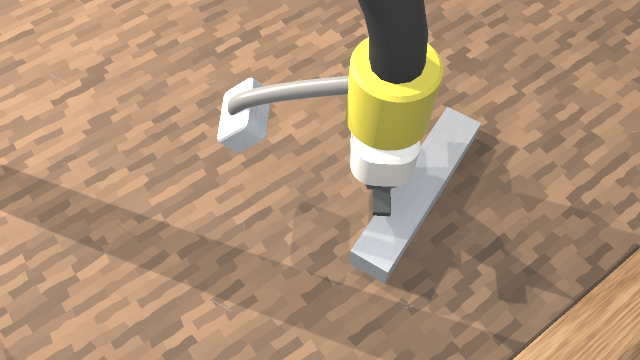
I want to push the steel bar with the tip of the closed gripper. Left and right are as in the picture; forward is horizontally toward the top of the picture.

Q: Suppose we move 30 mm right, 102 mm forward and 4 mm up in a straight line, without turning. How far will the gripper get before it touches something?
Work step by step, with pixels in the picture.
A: Path of the gripper's tip: [374, 184] to [400, 97]
Height above the table: 14 mm to 18 mm
Nothing is in the way.
Answer: All the way
